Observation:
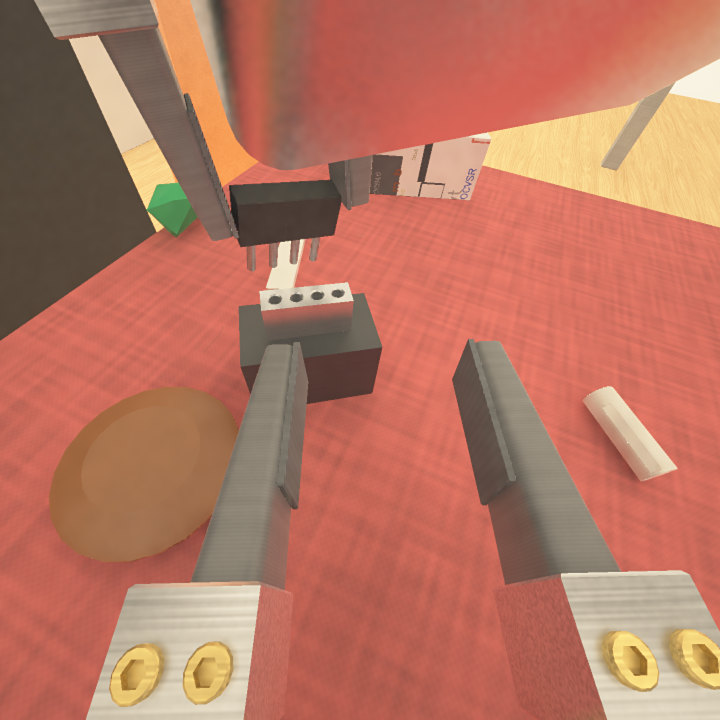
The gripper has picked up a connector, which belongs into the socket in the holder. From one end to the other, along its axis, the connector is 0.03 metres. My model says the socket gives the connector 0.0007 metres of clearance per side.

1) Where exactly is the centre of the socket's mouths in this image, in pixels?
(306, 295)
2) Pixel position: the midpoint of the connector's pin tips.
(283, 263)
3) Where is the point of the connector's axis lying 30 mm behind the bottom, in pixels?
(288, 191)
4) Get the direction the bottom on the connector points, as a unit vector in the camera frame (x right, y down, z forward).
[-0.23, 0.51, 0.83]
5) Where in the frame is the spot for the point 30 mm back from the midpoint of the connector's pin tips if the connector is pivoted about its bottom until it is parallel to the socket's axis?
(273, 184)
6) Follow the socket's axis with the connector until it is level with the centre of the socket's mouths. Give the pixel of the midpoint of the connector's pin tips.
(285, 278)
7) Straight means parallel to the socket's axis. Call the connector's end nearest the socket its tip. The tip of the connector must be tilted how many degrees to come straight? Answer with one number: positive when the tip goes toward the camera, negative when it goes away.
+6.6°
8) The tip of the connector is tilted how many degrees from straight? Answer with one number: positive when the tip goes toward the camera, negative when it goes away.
-6.6°
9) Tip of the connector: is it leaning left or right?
Left.
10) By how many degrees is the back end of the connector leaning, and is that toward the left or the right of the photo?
8.3°, toward the right.
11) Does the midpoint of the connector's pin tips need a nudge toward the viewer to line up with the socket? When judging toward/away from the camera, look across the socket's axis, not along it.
Yes
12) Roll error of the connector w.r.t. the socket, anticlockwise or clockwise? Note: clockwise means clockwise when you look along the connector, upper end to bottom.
Anticlockwise
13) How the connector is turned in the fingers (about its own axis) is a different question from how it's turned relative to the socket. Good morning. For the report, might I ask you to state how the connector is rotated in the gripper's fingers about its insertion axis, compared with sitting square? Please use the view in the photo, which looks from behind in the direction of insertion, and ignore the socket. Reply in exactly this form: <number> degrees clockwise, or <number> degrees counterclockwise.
3.2 degrees counterclockwise
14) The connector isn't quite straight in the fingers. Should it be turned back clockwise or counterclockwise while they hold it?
It should be turned back clockwise, 3.2 degrees.
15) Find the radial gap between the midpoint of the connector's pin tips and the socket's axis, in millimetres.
13 mm
